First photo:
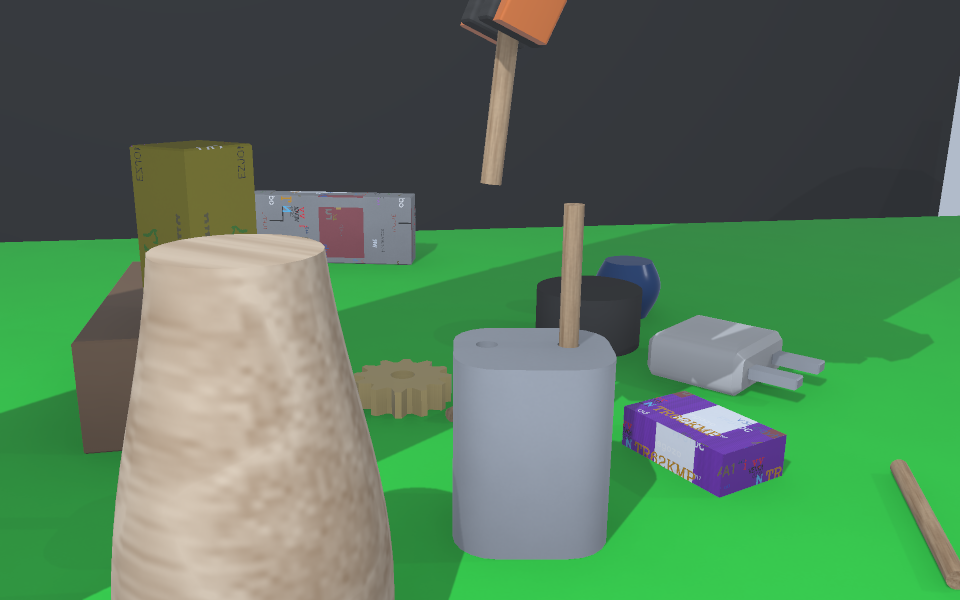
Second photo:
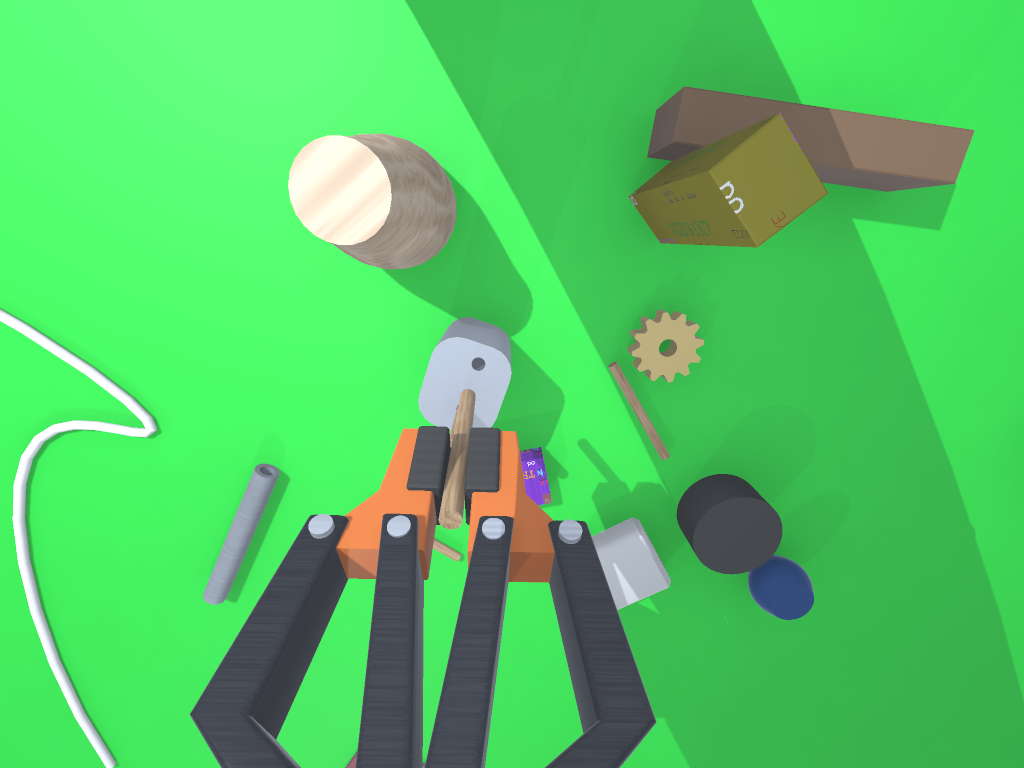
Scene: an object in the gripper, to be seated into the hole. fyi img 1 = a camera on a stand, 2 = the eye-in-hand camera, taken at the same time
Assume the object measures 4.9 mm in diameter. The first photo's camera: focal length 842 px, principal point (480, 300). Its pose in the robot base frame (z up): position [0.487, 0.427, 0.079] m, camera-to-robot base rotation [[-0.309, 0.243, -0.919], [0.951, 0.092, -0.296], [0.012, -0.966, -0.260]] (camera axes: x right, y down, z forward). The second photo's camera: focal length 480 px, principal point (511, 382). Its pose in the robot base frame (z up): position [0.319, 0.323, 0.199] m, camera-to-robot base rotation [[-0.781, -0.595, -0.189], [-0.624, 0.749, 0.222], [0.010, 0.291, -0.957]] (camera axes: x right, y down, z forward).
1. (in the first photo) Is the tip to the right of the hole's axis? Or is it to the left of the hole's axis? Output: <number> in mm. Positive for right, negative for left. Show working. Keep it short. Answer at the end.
Tip at (490, 183), hole at (486, 344)
Gap along the axis ≈ 39.9 mm
Pushed straight in, it lands at (488, 345)
Its miss has a component of 1.5 px right
Scale that way ≈ 4.05 px/mm
Offset = 1.5 / 4.05 = 0.4 mm
Answer: 0.4
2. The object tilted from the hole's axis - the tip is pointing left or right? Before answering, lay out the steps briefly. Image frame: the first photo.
Tip at (490, 183)
30 mm back along its center line: (506, 51)
If it were straight, that would be at (492, 50)
The difference has a component of 13.6 px right
At about 4.43 px/mm, that's 13.6 / 4.43 = 3.1 mm
Its tail end leans asin(3.1 / 30) = 6° that way, so its tip points left
Answer: left
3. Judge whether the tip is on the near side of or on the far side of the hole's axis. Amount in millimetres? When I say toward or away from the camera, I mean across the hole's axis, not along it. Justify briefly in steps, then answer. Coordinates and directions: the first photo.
The first photo: tip at (490, 183), hole at (486, 344)
The second photo: tip at (468, 396), hole at (478, 364)
Let g be the gap along the axis, d the offset away from the first photo's camera, and s the offset to the right in the first photo
s ≈ 0.4 mm
In the first photo it looks 37.6 mm out along the axis: 0.95 g + 0.31 d = 37.6
In the second photo it looks -1.1 mm across the axis (right is positive): 0.99 d - 0.14 s = -1.1
Solving: g = 39.9 mm, d = -1.1 mm
Answer: near side, 1.1 mm
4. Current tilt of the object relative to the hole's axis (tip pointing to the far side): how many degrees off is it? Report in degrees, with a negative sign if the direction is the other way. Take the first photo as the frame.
-3
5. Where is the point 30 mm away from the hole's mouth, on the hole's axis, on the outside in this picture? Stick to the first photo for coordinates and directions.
(488, 224)
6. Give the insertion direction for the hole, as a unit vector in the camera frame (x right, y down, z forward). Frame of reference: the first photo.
[-0.01, 0.97, 0.26]
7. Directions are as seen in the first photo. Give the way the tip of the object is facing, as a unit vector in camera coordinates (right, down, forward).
[-0.12, 0.97, 0.21]
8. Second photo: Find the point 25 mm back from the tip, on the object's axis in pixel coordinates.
(462, 435)
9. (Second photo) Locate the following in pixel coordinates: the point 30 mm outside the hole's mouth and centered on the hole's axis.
(473, 386)
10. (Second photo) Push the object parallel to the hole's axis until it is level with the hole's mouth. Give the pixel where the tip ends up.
(475, 364)
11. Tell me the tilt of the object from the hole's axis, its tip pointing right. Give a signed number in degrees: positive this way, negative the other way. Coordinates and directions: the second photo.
-2
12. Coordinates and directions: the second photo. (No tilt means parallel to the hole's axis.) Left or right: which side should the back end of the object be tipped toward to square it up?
Left
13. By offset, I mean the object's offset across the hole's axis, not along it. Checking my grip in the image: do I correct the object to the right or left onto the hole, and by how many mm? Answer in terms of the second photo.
Right, 1.1 mm
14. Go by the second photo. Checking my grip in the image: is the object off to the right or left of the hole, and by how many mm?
Left, 1.1 mm
